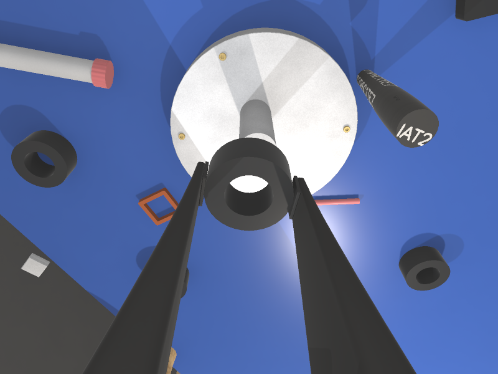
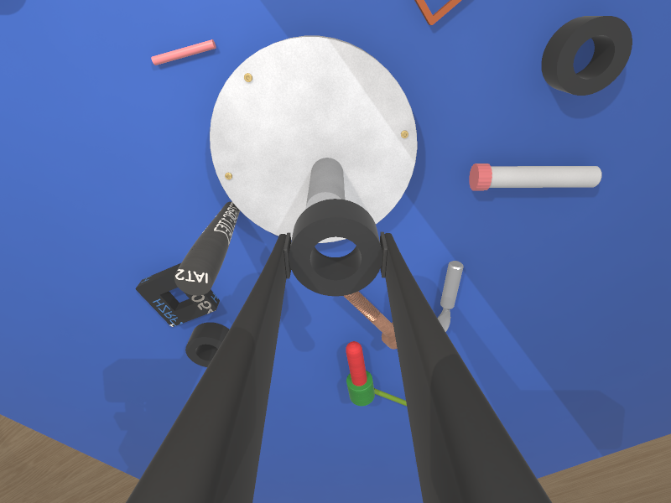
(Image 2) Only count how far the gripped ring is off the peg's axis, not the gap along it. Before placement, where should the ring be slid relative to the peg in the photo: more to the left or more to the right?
It should be slid more to the left.
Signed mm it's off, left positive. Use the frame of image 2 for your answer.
-5.0 mm
